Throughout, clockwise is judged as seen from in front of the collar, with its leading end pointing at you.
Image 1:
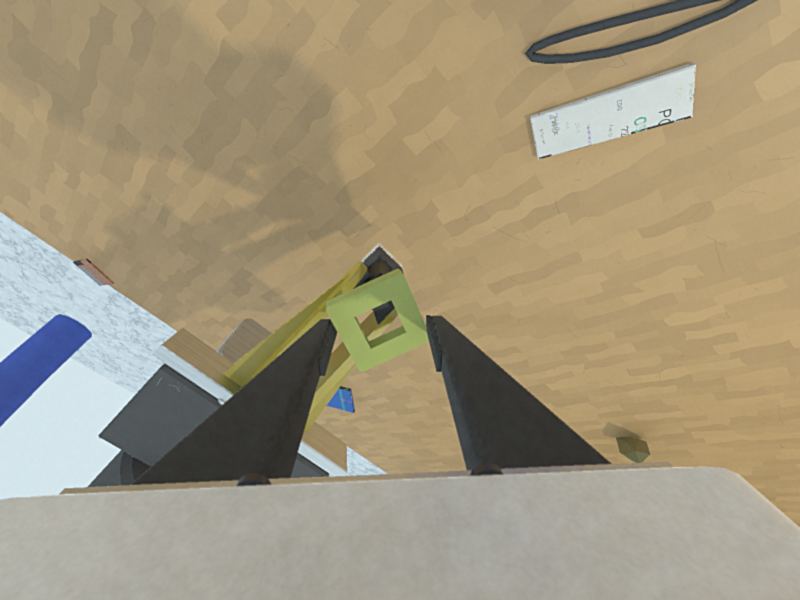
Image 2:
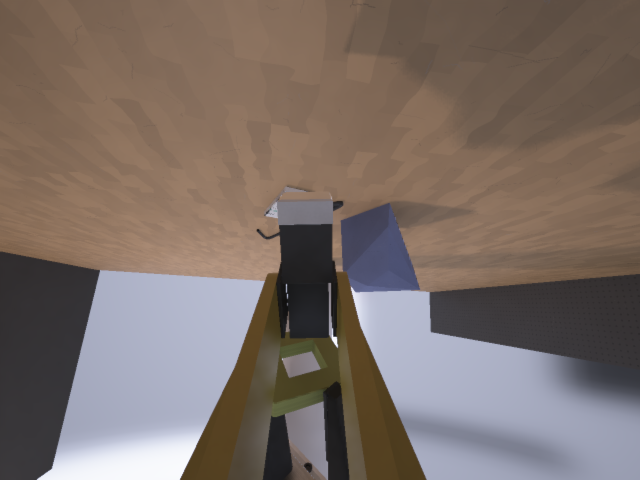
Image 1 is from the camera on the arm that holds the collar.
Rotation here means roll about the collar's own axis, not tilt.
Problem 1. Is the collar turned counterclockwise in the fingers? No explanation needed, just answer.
No
